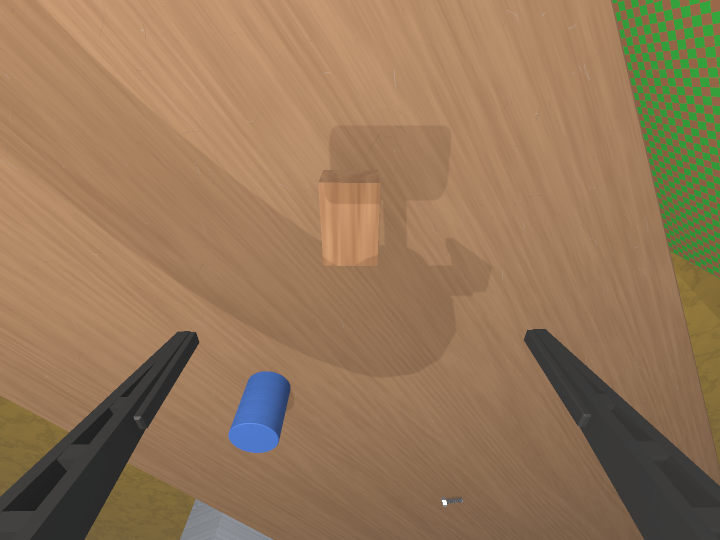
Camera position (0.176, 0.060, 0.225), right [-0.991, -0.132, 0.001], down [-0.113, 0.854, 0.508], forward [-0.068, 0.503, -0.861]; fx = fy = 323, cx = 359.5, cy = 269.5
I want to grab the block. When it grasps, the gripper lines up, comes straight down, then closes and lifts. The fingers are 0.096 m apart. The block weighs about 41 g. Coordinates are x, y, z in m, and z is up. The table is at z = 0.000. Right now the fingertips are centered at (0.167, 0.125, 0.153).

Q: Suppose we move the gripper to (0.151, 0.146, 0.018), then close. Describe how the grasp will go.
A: It's held firmly, and lifts cleanly.
